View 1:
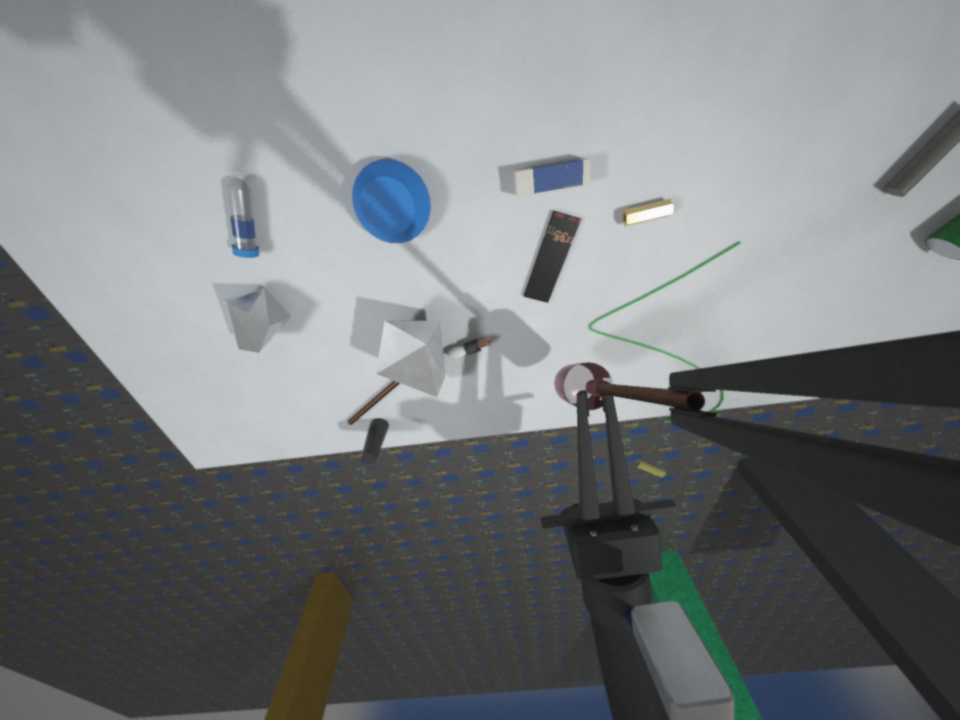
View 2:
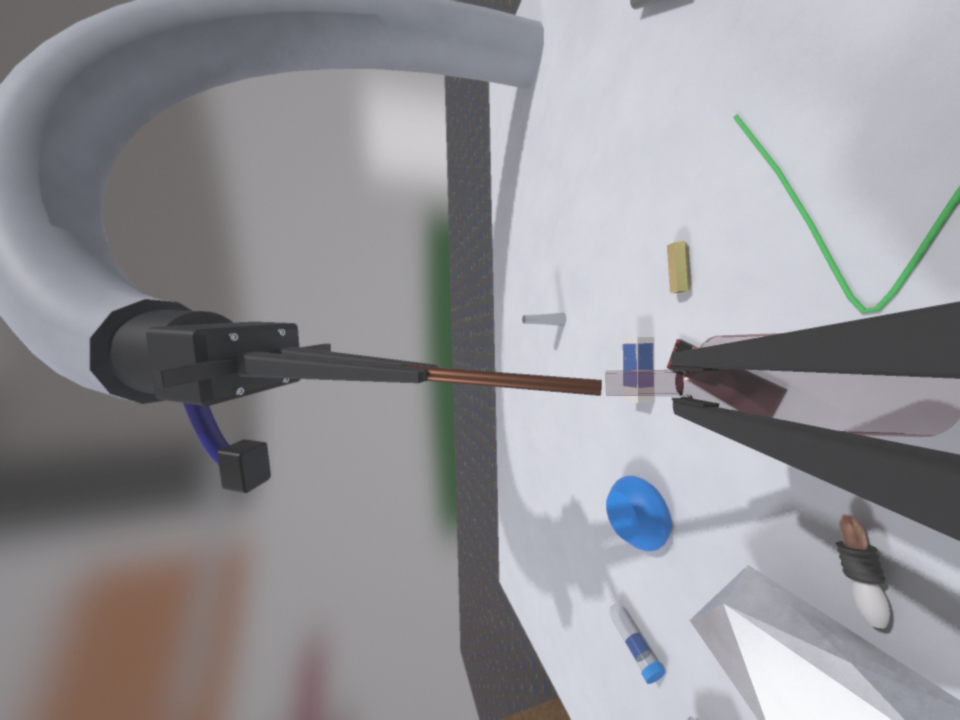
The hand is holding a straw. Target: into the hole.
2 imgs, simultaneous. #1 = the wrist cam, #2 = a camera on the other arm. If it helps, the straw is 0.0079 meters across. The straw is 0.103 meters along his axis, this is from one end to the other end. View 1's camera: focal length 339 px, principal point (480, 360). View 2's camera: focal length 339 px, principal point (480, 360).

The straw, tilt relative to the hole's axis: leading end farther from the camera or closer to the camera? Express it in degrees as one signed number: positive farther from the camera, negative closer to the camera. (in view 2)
1.2
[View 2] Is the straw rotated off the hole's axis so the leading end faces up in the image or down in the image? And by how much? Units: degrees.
Down, 5.0°
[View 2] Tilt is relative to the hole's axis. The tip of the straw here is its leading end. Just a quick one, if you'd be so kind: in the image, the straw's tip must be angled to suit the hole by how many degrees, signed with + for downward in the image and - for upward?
-5.0°
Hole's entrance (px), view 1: (603, 389)
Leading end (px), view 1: (601, 388)
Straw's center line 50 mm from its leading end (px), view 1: (634, 392)
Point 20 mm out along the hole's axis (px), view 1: (612, 390)
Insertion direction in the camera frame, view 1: [0.08, 0.03, 1.00]
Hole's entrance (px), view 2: (605, 383)
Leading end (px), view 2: (601, 387)
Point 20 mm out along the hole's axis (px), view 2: (562, 383)
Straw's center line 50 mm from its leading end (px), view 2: (499, 379)
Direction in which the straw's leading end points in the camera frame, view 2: [0.96, 0.06, -0.29]
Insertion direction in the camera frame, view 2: [0.95, -0.03, -0.30]
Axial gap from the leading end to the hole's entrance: 0.2 cm
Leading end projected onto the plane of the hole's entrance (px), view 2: (605, 387)
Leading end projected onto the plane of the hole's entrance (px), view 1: (600, 388)
